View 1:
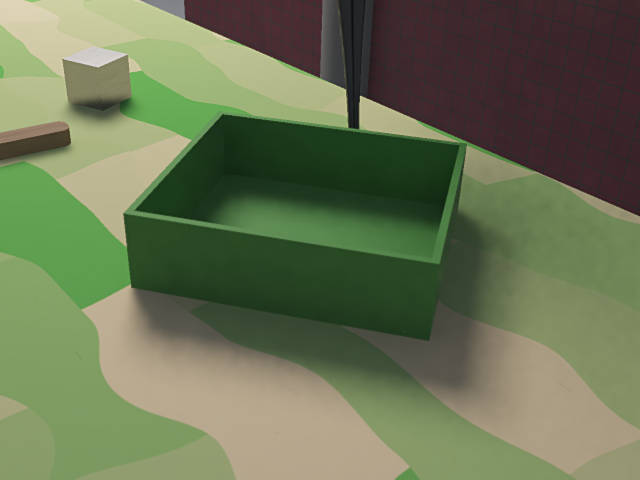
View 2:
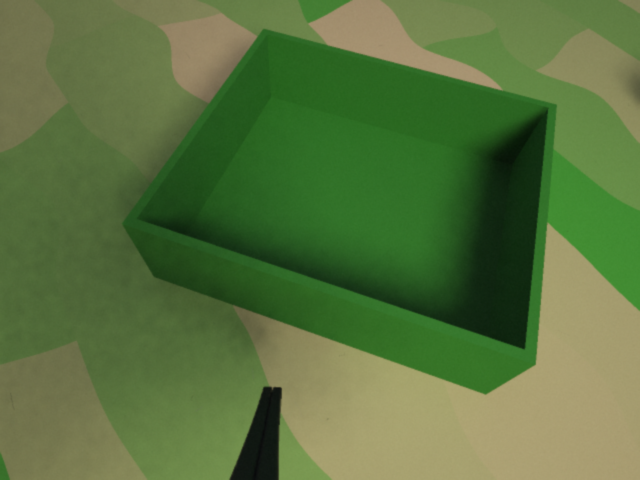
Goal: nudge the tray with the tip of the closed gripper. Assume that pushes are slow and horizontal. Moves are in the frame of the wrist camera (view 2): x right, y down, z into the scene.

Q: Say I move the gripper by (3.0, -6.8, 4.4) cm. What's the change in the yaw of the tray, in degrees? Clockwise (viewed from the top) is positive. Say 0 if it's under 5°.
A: 0

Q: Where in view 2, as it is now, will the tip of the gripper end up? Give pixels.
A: (346, 213)

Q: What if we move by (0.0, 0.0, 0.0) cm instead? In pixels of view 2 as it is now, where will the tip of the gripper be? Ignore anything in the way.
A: (272, 392)

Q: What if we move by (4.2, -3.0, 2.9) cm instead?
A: (377, 298)

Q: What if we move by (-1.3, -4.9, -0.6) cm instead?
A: (232, 260)
